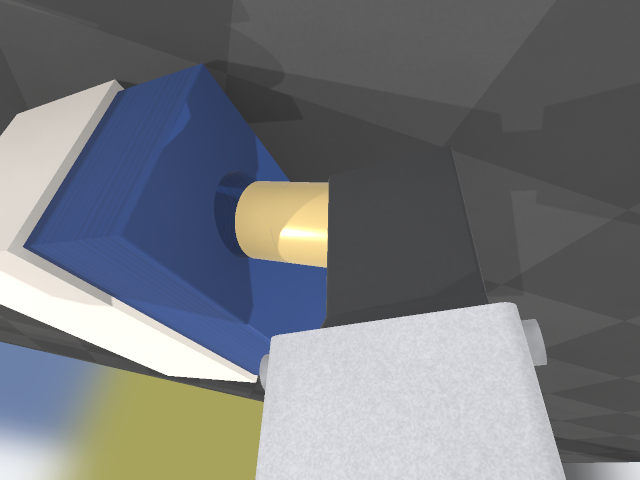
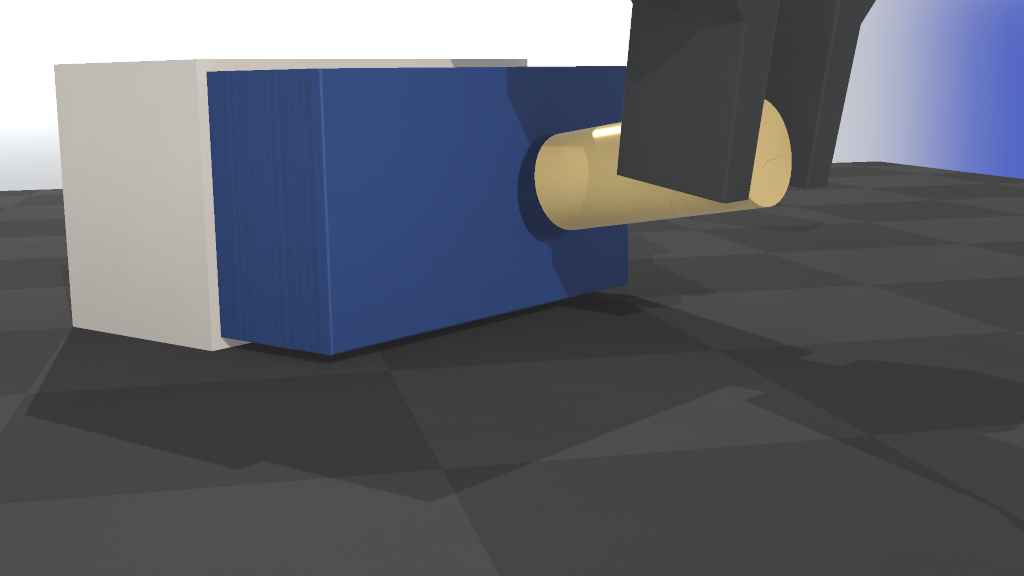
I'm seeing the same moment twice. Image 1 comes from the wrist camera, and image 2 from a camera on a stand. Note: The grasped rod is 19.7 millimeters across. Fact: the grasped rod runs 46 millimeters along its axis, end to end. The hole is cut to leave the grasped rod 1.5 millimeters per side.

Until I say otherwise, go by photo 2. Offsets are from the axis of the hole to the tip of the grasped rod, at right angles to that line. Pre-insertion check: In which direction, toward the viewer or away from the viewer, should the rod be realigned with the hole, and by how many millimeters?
Away from the viewer, 1.3 mm

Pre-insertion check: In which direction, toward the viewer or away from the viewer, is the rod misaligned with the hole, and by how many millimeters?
Toward the viewer, 1.3 mm

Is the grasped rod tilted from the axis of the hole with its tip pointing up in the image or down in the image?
Down

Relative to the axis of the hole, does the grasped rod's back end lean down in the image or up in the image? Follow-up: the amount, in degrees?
Up, 8°

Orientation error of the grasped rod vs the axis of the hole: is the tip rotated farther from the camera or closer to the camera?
Farther

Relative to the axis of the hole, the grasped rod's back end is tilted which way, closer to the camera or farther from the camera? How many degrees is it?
Closer, 5°

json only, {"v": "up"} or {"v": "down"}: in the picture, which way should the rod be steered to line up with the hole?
{"v": "down"}
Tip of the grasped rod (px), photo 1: (259, 220)
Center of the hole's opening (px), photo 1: (243, 214)
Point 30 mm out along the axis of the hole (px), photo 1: (350, 200)
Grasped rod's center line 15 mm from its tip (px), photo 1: (311, 224)
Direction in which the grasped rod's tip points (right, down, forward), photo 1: [-0.88, -0.09, 0.46]
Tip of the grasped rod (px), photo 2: (567, 181)
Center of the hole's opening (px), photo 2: (551, 188)
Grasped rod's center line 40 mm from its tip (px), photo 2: (733, 156)
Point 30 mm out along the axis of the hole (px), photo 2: (676, 193)
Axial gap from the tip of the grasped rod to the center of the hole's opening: 4.9 mm
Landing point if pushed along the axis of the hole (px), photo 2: (547, 181)
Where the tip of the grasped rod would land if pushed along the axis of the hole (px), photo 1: (244, 221)

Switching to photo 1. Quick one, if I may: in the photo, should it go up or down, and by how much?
Up, 1.9 mm

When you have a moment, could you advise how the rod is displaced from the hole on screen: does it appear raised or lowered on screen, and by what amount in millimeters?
Lowered, 1.9 mm
